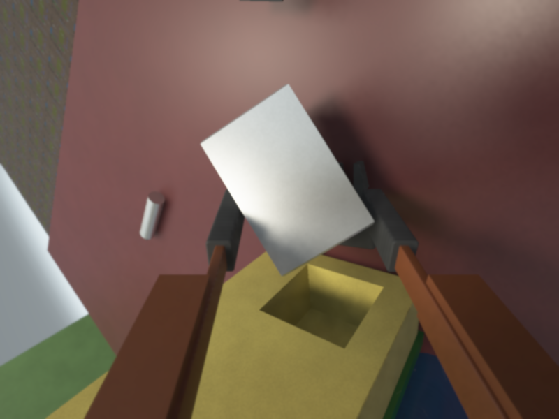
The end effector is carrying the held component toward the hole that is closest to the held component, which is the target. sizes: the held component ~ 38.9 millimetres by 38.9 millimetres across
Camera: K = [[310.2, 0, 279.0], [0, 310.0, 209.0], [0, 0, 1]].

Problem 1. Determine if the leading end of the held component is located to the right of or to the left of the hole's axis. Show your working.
Tip at [326, 242], hole at [322, 298]
Gap along the axis ≈ 30.0 mm
Pushed straight in, it lands at [329, 299]
Its miss has a component of 6.5 px to the right
Scale that way ≈ 2.18 px/mm
Offset = 6.5 / 2.18 = 3.0 mm
Answer: right

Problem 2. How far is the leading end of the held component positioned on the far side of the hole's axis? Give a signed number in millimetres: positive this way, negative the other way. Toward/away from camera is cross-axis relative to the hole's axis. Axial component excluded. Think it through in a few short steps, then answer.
Tip at [326, 242], hole at [322, 298]
Gap along the axis ≈ 30.0 mm
Pushed straight in, it lands at [329, 299]
Its miss has a component of 1.3 px nearer to the camera
Scale that way ≈ 1.44 px/mm
Offset = 1.3 / 1.44 = 0.9 mm
Answer: -0.9

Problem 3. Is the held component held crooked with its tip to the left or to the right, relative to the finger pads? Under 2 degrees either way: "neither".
right

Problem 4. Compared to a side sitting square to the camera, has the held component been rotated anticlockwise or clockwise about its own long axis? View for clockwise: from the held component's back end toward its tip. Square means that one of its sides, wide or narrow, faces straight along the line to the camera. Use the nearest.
clockwise

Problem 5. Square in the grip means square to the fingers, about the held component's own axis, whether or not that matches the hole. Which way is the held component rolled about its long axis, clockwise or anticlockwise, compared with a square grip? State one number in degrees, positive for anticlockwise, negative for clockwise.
-9

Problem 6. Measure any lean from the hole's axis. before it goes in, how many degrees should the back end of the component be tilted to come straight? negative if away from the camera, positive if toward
+21°
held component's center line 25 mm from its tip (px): [295, 192]
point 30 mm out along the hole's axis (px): [319, 242]
